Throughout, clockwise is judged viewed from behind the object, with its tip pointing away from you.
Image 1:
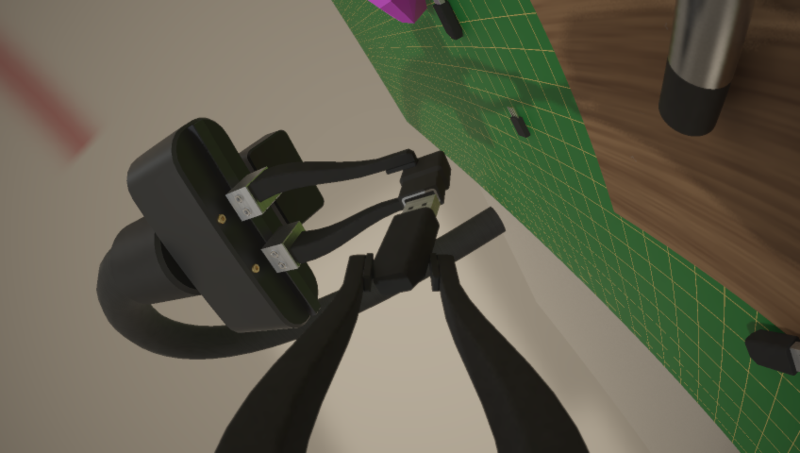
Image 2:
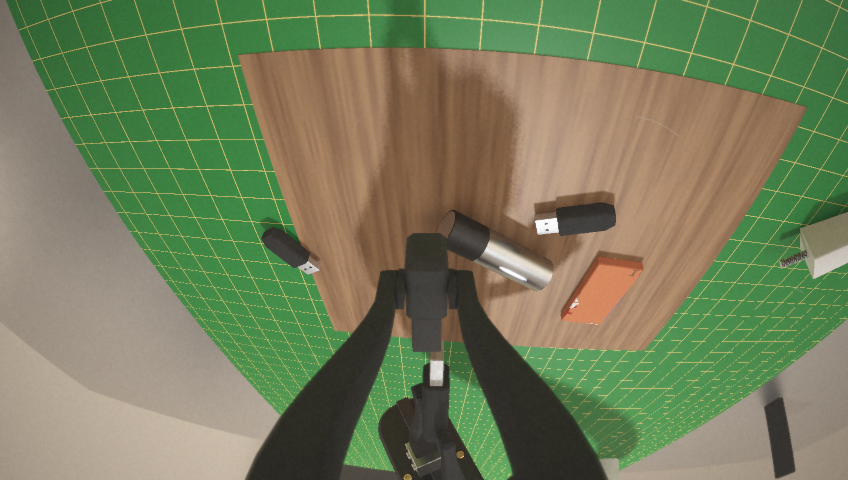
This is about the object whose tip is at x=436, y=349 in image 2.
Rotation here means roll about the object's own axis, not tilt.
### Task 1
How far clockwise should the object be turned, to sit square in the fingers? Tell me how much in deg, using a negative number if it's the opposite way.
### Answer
25.8

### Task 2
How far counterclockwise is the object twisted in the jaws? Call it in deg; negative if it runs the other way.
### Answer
25.8
